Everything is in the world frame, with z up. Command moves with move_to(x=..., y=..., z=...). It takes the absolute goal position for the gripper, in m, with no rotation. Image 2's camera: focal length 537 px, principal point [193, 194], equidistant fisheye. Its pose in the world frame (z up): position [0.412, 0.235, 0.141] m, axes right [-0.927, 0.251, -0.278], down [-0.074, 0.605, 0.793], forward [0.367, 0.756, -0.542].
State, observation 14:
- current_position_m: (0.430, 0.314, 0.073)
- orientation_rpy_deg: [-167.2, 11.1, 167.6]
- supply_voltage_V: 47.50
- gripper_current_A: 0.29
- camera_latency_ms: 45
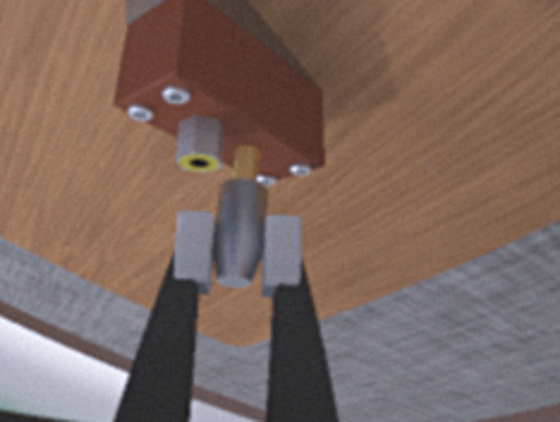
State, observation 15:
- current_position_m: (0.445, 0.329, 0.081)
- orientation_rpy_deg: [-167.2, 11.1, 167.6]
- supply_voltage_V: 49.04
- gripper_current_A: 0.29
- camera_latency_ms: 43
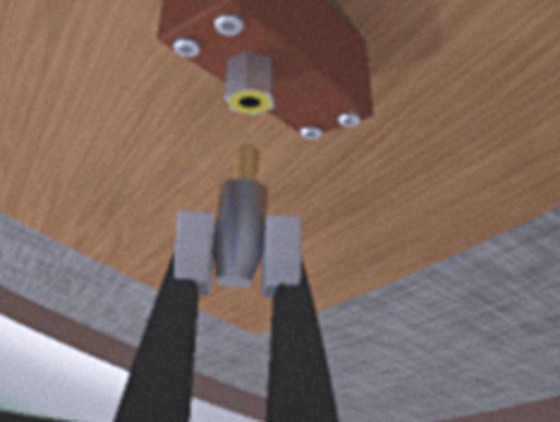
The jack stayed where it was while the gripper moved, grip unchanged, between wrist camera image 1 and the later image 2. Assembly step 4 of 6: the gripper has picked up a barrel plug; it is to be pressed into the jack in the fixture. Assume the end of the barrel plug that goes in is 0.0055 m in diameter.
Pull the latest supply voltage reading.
49.04 V
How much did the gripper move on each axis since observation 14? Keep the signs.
(0.015, 0.015, 0.008)
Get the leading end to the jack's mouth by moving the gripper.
move_to(x=0.447, y=0.325, z=0.069)
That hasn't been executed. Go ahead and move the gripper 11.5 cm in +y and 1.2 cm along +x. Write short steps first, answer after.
Now at (0.445, 0.329, 0.081)
Move by (0.012, 0.115, 0.000)
x: 0.445 + 0.012 = 0.457
y: 0.329 + 0.115 = 0.444
z: 0.081 + 0.000 = 0.081
Answer: move_to(x=0.457, y=0.444, z=0.081)
